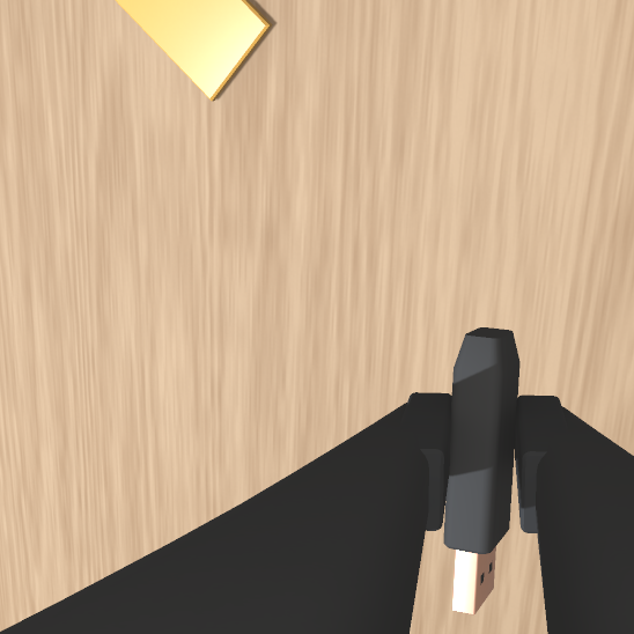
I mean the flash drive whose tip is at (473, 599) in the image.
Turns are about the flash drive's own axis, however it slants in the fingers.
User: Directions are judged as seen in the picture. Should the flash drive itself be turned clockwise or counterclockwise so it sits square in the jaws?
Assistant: Counterclockwise

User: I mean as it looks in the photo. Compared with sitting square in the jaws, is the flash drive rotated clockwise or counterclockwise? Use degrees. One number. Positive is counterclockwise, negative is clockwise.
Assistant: -17

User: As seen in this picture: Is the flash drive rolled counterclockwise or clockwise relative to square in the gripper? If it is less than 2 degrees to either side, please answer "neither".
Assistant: Clockwise

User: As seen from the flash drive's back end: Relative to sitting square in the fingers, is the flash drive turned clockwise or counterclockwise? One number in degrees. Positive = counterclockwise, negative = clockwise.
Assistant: -17
